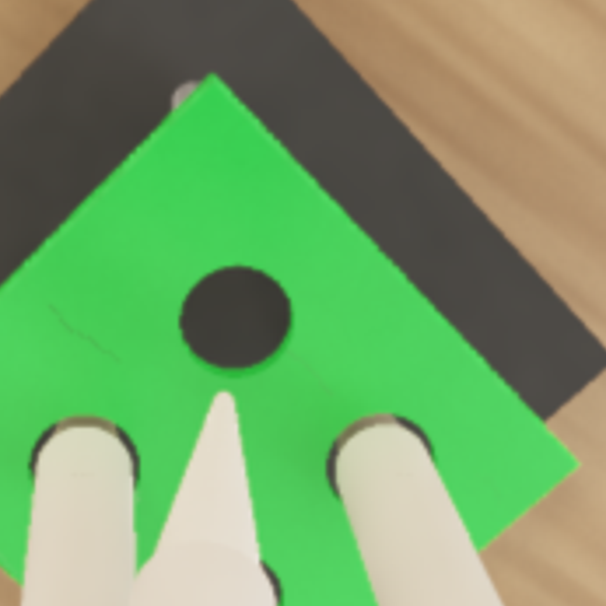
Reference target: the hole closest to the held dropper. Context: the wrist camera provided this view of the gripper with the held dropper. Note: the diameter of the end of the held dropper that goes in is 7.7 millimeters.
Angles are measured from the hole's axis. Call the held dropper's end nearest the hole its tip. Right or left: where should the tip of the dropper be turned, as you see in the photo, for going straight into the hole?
left
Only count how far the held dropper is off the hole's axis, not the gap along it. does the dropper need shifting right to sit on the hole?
yes
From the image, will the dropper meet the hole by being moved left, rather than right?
No
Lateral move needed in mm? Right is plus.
2.5 mm
